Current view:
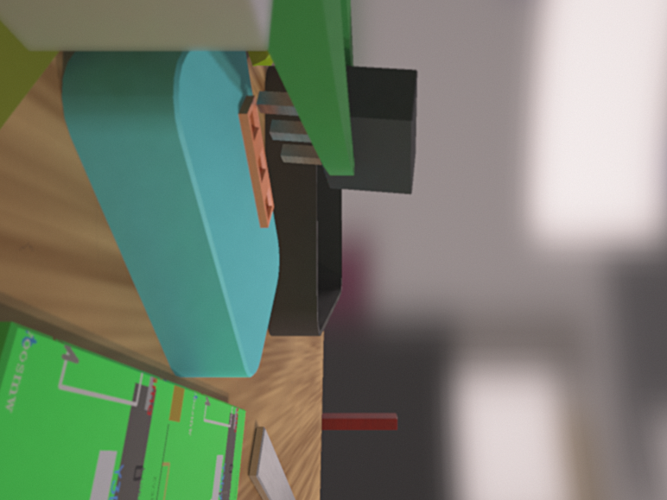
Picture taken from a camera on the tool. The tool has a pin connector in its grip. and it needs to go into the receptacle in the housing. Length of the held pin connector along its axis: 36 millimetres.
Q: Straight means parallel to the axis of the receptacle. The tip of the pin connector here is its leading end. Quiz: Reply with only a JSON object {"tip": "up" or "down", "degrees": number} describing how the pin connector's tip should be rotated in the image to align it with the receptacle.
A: {"tip": "down", "degrees": 4}
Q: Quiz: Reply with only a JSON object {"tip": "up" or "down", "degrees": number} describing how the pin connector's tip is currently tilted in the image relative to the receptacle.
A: {"tip": "up", "degrees": 4}
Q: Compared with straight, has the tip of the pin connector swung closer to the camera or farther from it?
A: farther
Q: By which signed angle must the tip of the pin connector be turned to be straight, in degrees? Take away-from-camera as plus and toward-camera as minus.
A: -6°
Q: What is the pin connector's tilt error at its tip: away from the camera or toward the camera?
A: The tip is off by 6° away from the camera.
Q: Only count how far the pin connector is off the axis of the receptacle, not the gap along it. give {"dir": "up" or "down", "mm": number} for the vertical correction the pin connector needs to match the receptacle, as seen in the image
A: {"dir": "down", "mm": 8.8}
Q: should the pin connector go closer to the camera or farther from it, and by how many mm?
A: closer to the camera, 2.3 mm
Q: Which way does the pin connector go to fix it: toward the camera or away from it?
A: Toward the camera, 2.3 mm.
